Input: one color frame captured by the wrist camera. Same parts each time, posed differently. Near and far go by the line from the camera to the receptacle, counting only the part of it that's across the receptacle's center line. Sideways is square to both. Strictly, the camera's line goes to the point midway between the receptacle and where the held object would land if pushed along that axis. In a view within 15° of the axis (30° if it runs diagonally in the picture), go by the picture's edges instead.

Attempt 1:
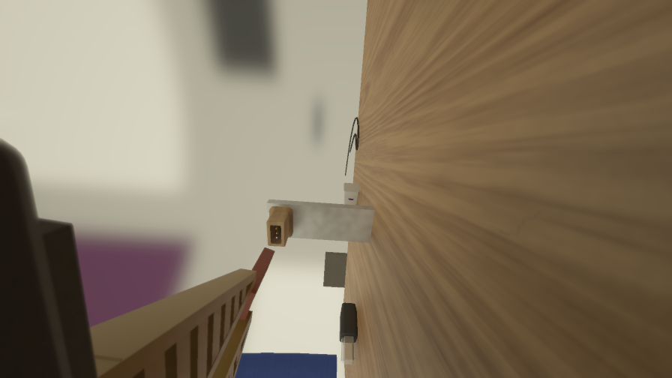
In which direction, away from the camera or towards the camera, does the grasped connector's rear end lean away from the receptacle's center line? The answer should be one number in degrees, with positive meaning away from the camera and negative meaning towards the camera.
-6.0
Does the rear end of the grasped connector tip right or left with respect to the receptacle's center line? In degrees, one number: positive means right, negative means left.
-2.3
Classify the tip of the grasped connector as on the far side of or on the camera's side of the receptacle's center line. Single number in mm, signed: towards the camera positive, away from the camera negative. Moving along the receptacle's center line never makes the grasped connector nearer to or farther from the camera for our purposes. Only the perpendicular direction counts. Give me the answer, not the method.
-0.1
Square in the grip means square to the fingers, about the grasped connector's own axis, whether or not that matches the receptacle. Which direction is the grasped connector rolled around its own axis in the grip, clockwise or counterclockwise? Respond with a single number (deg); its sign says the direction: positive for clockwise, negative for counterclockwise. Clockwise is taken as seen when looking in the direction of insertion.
13.1
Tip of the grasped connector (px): (266, 258)
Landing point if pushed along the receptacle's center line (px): (276, 235)
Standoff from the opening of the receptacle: 19.9 mm

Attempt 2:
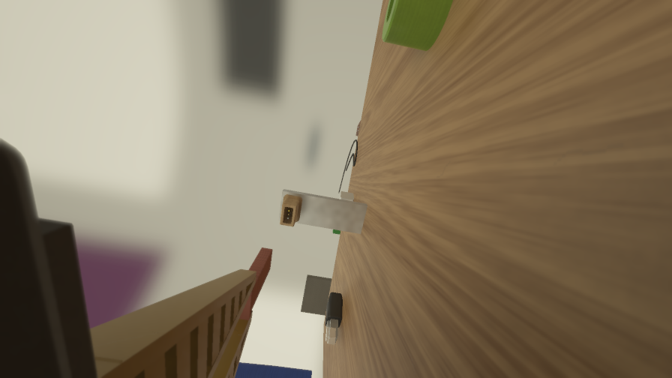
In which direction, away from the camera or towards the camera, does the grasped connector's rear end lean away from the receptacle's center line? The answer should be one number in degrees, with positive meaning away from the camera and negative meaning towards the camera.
0.0
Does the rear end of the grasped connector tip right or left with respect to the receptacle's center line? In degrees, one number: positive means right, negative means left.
0.0
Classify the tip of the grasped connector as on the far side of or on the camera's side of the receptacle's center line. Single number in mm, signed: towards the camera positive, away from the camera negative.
0.0
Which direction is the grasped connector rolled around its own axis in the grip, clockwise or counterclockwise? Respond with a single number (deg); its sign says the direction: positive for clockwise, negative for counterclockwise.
0.0
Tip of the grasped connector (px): (266, 258)
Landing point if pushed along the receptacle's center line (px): (288, 215)
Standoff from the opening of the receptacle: 53.1 mm

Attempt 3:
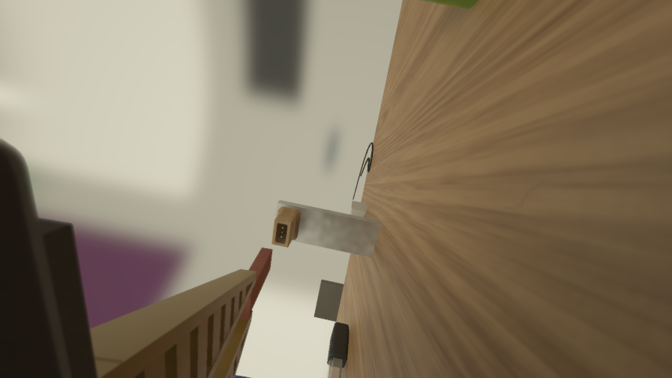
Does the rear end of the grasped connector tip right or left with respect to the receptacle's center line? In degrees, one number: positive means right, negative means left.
4.3
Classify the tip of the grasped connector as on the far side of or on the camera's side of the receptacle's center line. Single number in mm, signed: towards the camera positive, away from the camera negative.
-2.5
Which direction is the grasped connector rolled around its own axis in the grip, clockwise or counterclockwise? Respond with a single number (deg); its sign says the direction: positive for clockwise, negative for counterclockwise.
0.0
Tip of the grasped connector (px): (266, 258)
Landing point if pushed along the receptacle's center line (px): (280, 237)
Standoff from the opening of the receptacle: 21.8 mm

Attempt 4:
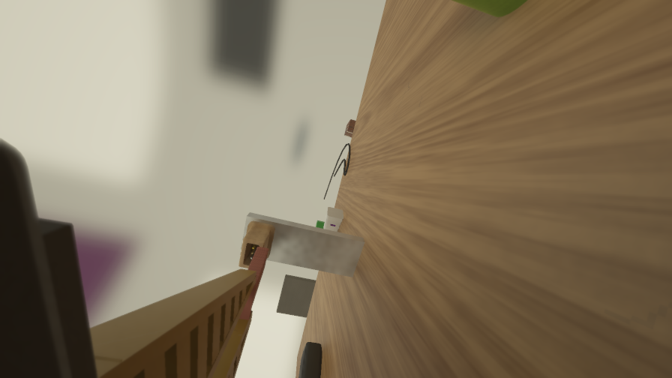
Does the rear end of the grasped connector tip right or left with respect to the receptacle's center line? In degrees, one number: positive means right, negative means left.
2.7
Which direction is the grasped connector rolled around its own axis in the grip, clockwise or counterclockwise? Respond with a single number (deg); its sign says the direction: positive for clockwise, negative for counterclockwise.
4.9
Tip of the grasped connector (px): (261, 257)
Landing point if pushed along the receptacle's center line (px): (261, 257)
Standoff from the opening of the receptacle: 0.3 mm

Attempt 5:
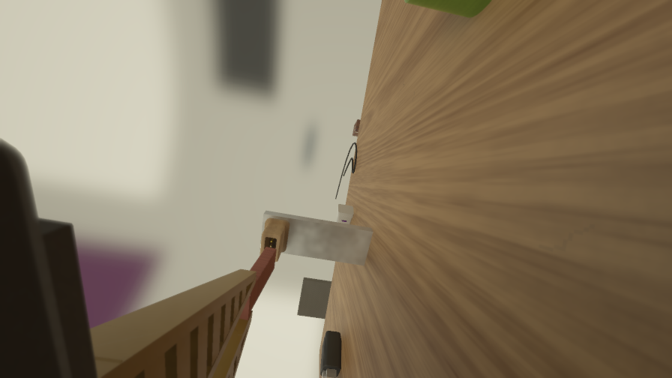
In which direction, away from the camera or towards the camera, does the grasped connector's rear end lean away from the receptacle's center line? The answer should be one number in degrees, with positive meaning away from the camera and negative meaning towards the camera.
3.0
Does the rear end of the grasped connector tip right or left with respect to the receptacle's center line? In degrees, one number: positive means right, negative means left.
-4.9
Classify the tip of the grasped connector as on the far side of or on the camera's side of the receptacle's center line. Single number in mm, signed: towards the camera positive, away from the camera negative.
3.1
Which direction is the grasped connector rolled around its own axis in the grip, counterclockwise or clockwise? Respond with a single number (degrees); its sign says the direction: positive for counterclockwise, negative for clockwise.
-0.1
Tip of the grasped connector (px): (270, 257)
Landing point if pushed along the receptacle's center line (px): (276, 245)
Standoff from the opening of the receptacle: 12.0 mm

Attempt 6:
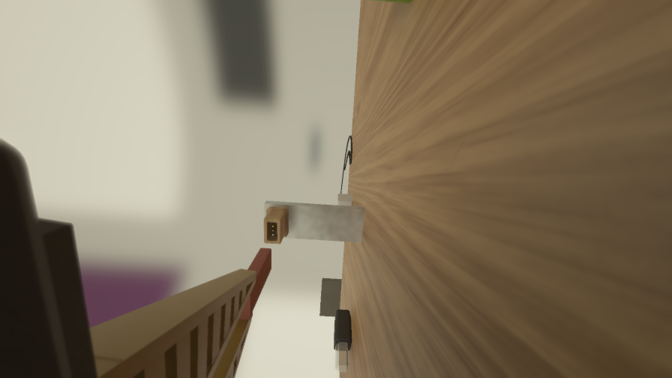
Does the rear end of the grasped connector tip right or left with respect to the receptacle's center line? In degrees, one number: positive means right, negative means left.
-0.3
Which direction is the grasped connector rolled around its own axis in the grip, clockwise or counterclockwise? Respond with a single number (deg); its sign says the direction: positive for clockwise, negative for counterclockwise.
-6.3
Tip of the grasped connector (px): (266, 258)
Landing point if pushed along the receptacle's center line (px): (279, 232)
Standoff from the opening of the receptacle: 27.6 mm

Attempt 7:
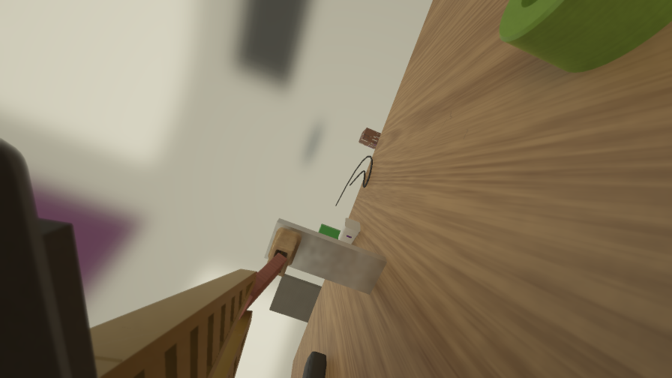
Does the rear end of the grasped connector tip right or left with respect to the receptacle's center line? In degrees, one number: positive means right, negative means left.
-13.7
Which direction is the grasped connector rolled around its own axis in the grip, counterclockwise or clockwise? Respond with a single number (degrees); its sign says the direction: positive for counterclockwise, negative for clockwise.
-19.8
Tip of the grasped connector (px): (277, 264)
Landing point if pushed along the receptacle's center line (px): (279, 261)
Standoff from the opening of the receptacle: 2.2 mm

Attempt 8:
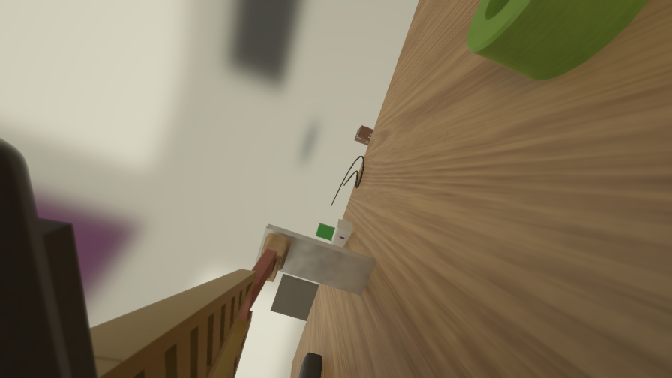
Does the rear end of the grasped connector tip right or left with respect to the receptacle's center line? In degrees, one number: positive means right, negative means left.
-3.9
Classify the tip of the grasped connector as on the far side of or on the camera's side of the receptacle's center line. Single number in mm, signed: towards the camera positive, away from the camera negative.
6.2
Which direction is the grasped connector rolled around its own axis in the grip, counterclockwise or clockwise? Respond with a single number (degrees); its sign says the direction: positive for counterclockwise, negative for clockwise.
-7.1
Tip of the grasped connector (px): (269, 259)
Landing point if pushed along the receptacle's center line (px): (270, 256)
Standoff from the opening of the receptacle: 2.3 mm
